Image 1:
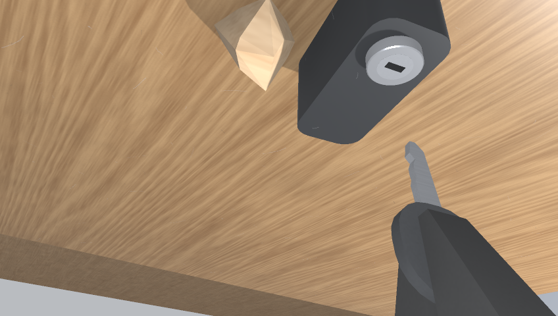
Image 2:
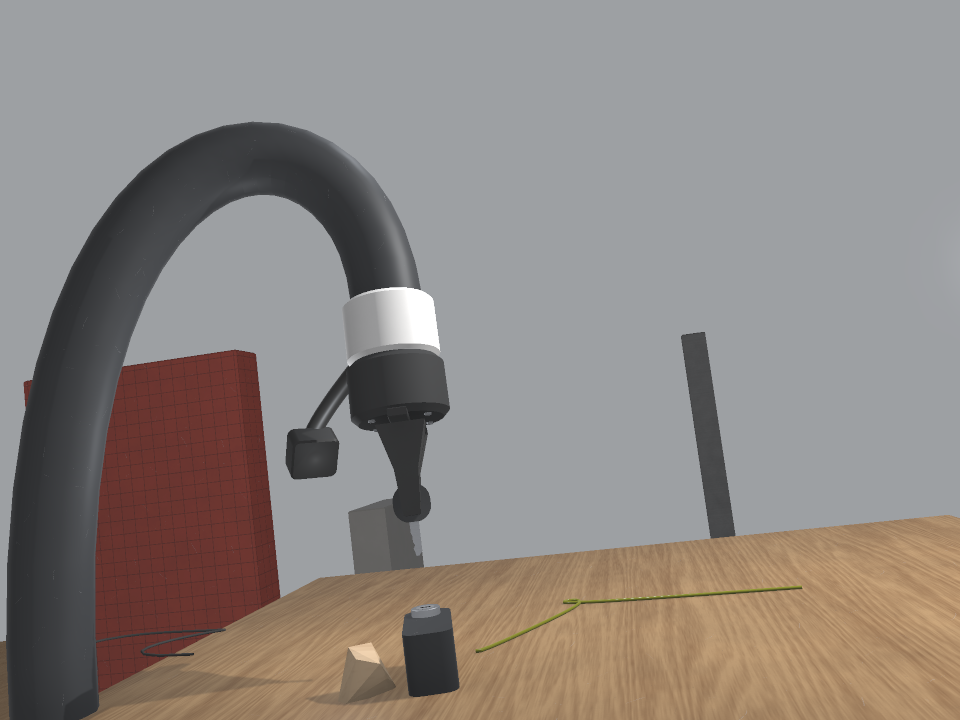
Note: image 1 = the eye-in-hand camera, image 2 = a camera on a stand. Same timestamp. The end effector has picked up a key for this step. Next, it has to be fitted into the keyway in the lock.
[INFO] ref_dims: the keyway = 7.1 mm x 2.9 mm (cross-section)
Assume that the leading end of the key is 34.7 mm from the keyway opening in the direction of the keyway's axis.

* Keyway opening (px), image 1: (394, 67)
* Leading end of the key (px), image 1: (409, 144)
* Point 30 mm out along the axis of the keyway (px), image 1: (404, 137)
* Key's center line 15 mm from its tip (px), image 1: (421, 183)
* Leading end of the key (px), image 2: (418, 555)
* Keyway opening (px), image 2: (425, 607)
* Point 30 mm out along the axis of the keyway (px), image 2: (420, 563)
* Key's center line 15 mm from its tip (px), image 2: (415, 533)
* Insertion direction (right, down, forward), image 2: [0.12, 0.99, -0.09]
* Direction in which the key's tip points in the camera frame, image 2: [0.14, 0.95, -0.26]
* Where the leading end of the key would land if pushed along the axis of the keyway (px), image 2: (424, 606)
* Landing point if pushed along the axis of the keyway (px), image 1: (397, 60)
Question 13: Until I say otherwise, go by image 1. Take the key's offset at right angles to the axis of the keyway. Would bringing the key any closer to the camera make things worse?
Yes
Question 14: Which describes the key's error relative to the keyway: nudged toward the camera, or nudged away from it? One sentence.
It's nudged toward the camera.
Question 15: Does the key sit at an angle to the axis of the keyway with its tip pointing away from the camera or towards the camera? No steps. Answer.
Away
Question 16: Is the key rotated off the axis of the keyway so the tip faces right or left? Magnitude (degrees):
6.2° left
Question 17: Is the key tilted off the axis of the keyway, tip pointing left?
Yes
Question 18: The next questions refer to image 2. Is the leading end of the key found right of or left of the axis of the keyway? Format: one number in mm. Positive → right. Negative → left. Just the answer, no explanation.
-0.8
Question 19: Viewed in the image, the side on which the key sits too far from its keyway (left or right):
Left
